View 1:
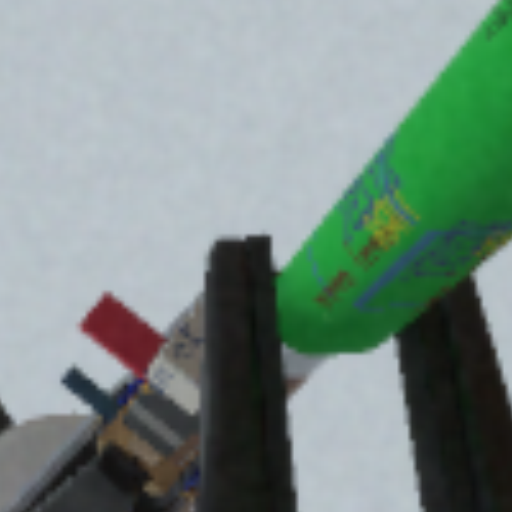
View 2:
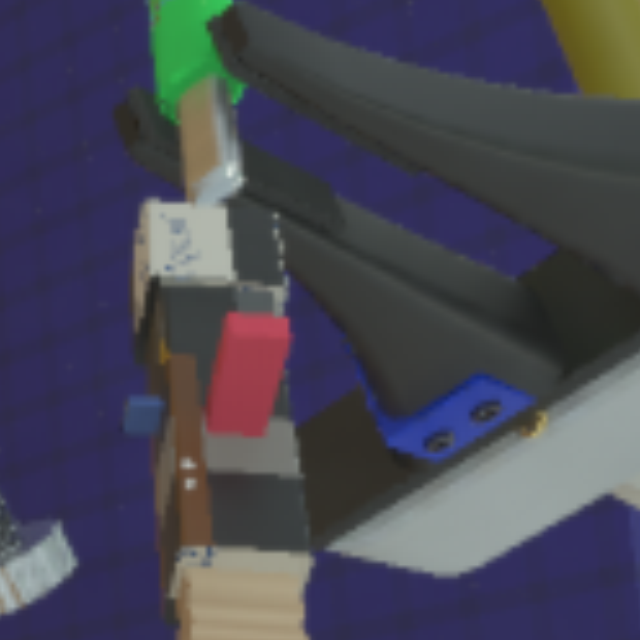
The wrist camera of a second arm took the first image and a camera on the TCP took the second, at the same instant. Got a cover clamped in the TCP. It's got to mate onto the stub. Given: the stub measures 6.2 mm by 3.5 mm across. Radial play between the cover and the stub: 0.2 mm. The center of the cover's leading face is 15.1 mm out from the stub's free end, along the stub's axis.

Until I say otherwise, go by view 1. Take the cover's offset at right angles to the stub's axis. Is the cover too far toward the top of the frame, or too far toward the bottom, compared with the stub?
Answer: Too far toward the top
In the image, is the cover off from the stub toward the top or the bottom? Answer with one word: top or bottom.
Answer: top
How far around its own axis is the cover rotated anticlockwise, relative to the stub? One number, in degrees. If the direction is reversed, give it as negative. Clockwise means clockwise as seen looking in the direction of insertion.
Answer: -46
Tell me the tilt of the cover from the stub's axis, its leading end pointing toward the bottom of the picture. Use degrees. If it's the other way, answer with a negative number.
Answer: 0
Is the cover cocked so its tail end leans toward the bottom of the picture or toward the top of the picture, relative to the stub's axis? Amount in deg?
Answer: 0°
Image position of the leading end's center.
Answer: (238, 336)
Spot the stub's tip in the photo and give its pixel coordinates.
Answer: (281, 357)
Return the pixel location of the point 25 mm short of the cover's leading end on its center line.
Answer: (199, 383)
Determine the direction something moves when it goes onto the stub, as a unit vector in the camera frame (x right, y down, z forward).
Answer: [0.04, -0.22, -0.97]
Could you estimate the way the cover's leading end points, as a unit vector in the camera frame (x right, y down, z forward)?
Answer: [0.03, -0.21, -0.98]
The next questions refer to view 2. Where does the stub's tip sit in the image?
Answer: (215, 193)
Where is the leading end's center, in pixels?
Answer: (200, 249)
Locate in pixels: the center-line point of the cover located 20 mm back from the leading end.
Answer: (215, 390)
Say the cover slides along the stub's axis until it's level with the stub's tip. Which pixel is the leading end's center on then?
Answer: (189, 156)
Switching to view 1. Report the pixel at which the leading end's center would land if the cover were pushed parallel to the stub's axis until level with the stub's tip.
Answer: (269, 298)
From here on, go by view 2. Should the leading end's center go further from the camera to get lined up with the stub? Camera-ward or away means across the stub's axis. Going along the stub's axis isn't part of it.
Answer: Yes
